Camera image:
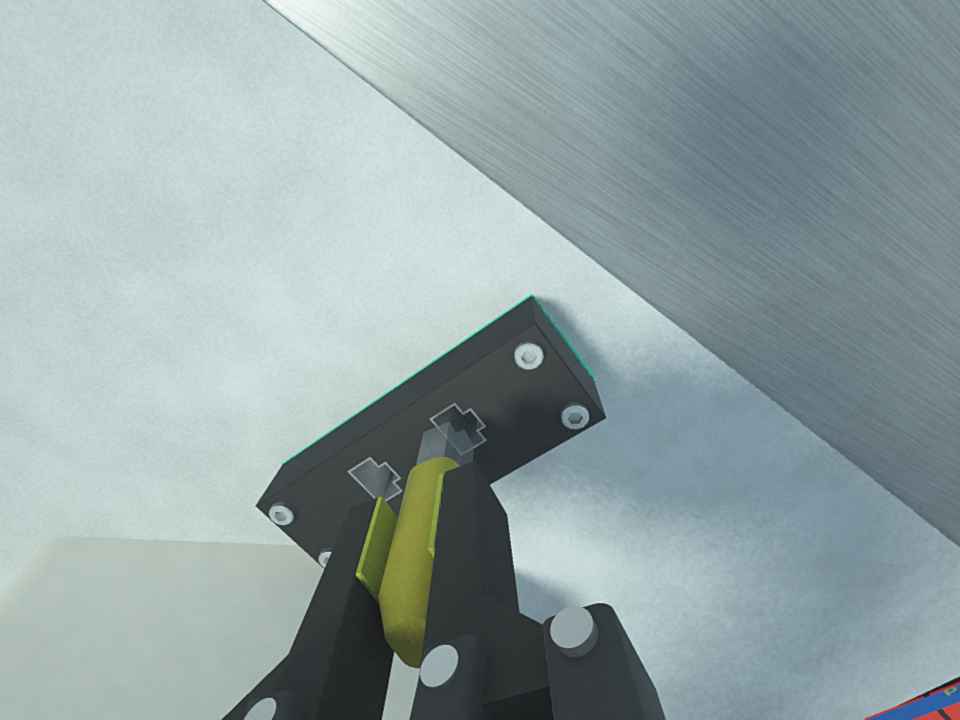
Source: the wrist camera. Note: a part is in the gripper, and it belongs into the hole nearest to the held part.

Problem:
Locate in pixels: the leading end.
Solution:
(448, 445)

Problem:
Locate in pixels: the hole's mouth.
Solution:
(458, 429)

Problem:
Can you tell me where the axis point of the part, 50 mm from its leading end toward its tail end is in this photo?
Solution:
(420, 630)

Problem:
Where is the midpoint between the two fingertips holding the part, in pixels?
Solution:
(428, 512)

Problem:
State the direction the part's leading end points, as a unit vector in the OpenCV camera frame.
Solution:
[0.03, -0.40, 0.92]

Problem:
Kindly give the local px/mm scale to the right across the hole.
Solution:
4.1

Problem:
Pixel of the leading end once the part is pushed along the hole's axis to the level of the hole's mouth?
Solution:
(450, 434)

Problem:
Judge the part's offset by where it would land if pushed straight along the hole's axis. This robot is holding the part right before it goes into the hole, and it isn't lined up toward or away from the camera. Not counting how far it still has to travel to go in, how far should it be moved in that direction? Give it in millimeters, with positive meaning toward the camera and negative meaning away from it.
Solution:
+1.6 mm

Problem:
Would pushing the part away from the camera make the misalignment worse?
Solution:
Yes

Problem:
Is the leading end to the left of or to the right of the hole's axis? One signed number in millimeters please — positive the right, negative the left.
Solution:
-1.7

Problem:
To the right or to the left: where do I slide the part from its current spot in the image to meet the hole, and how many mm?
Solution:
To the right, 1.7 mm

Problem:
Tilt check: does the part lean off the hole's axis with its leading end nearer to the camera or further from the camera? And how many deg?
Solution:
further, 1°

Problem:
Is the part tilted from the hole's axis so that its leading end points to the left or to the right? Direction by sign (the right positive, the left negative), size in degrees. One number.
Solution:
-1

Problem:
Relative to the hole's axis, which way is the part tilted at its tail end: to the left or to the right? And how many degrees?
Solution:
right, 1°

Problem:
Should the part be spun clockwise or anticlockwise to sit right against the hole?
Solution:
anticlockwise
